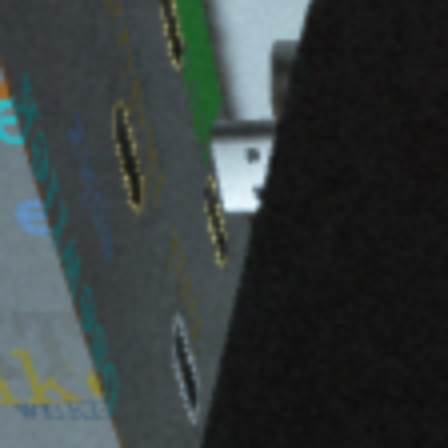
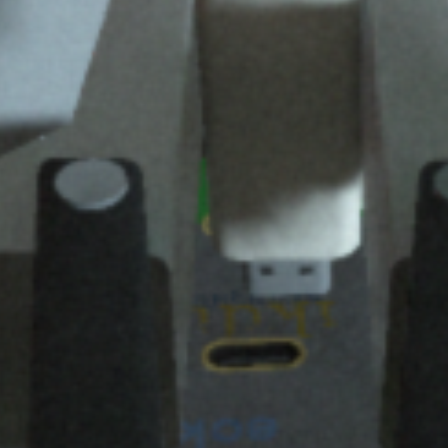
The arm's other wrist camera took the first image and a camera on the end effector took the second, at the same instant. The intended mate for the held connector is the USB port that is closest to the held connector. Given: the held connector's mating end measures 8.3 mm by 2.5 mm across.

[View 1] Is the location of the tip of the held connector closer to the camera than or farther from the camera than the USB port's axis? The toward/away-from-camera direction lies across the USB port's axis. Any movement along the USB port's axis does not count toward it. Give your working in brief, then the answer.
View 1: tip at (217, 167), USB port at (128, 156)
View 2: tip at (287, 287), USB port at (253, 354)
Let g be the gap along the axis, d the offset away from view 1's camera, and s the offset downward in view 1
s ≈ 1.2 mm
In view 1 it looks 7.1 mm out along the axis: 0.96 g + 0.27 d = 7.1
In view 2 it looks 3.6 mm across the axis (right is positive): 0.61 d + 0.79 s = 3.6
Solving: g = 6.2 mm, d = 4.3 mm
=> farther
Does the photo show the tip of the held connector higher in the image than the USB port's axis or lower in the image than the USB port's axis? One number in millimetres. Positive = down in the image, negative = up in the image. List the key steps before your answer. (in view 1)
Tip at (217, 167), USB port at (128, 156)
Gap along the axis ≈ 6.1 mm
Pushed straight in, it lands at (143, 171)
Its miss has a component of 15.8 px down in the image
Scale that way ≈ 12.69 px/mm
Offset = 15.8 / 12.69 = 1.2 mm
=> +1.2
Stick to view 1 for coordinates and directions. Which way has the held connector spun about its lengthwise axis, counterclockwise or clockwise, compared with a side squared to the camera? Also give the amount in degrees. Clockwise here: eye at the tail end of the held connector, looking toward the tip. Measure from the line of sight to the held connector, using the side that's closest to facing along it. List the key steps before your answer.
Across its tip, its midline runs from (209, 124) to (226, 208)
Square to the camera, that would run from (215, 115) to (220, 218)
So it's rolled about 35° counterclockwise
=> counterclockwise, 35°
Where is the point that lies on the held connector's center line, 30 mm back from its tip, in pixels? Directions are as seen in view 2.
(279, 22)
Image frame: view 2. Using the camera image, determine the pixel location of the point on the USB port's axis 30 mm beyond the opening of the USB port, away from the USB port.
(237, 100)
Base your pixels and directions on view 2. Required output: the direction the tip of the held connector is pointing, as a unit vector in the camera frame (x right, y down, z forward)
[0.02, 0.84, 0.54]
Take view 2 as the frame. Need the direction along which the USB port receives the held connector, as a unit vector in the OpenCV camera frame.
[0.03, 0.85, 0.53]
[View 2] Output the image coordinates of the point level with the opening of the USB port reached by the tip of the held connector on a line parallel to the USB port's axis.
(289, 333)
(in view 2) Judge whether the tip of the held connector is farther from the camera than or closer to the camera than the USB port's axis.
farther
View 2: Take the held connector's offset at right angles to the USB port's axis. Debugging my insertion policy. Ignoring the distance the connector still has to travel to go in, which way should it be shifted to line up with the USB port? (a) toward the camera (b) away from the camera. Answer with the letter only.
a
